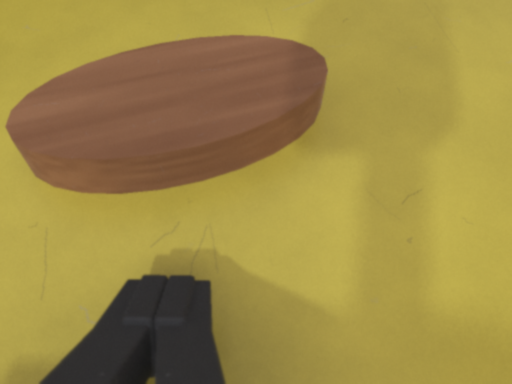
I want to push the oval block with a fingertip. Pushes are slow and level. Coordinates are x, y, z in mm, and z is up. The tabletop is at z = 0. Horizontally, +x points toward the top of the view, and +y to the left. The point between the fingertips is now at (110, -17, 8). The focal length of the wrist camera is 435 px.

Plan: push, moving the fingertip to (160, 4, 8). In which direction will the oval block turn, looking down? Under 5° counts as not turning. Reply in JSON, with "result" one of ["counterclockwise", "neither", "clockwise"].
{"result": "clockwise"}
